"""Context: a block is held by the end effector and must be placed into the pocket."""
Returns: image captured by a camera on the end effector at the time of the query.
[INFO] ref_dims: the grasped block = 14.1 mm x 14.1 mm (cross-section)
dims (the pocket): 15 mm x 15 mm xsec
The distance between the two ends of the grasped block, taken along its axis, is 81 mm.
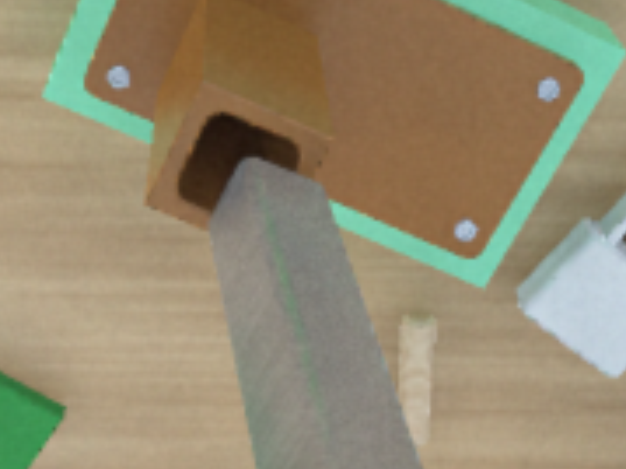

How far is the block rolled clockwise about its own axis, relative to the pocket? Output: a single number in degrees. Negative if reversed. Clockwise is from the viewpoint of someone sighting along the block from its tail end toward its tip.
1

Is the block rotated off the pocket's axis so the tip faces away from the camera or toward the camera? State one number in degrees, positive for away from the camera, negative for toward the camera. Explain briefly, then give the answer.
Tip at (266, 210)
50 mm back along its center line: (319, 405)
If it were straight, that would be at (275, 379)
The difference has a component of 29.0 px away from the camera
At about 7.33 px/mm, that's 29.0 / 7.33 = 4.0 mm
Its tail end leans asin(4.0 / 50) = 5° that way, so its tip points toward the camera
Answer: -5

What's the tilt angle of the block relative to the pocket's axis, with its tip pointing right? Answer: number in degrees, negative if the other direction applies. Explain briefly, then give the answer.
Tip at (266, 210)
50 mm back along its center line: (319, 405)
If it were straight, that would be at (275, 379)
The difference has a component of 43.9 px right
At about 8.47 px/mm, that's 43.9 / 8.47 = 5.2 mm
Its tail end leans asin(5.2 / 50) = 6° that way, so its tip points left
Answer: -6

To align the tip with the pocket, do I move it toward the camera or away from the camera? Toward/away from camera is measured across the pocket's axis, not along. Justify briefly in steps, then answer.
Tip at (266, 210), pocket at (238, 173)
Gap along the axis ≈ 4.4 mm
Pushed straight in, it lands at (265, 198)
Its miss has a component of 26.1 px away from the camera
Scale that way ≈ 6.34 px/mm
Offset = 26.1 / 6.34 = 4.1 mm
Answer: toward
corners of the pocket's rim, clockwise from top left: (212, 107), (306, 149), (262, 235), (170, 196)
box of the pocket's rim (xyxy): [170, 107, 306, 235]
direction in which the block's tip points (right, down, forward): [-0.11, -0.57, 0.81]
